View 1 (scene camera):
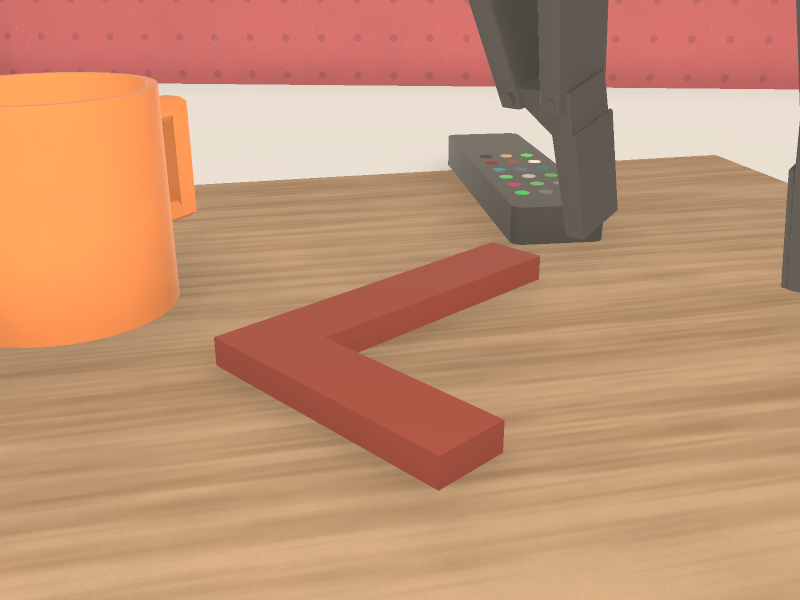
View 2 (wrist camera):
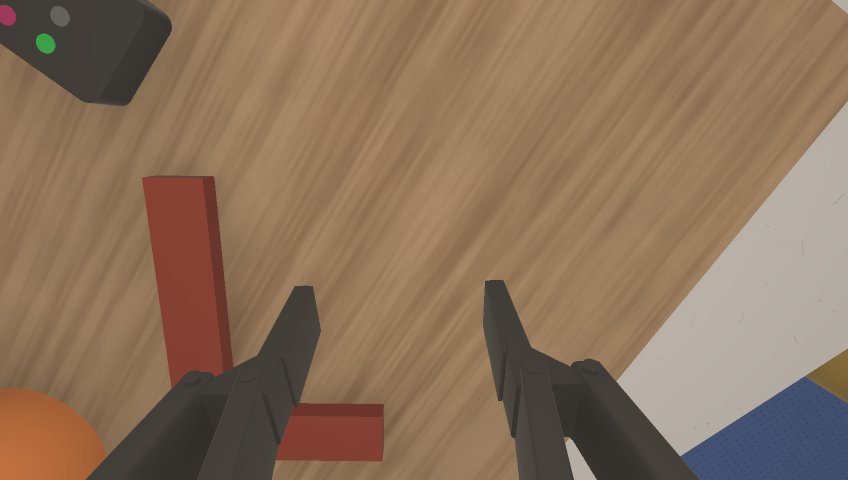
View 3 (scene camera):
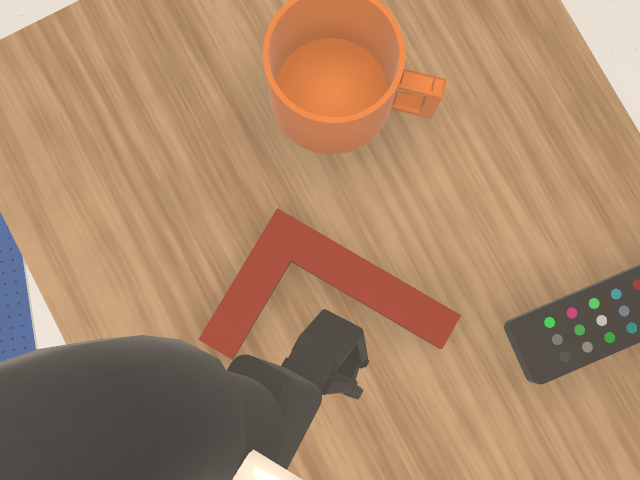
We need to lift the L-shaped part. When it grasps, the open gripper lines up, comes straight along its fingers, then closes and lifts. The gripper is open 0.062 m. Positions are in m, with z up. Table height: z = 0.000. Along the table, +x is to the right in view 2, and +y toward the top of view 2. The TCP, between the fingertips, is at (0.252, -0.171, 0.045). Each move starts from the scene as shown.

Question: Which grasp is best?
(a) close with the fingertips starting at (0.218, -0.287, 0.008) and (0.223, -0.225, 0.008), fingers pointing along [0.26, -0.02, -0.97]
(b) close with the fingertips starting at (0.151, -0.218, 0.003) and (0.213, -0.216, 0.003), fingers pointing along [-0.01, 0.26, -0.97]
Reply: (a)
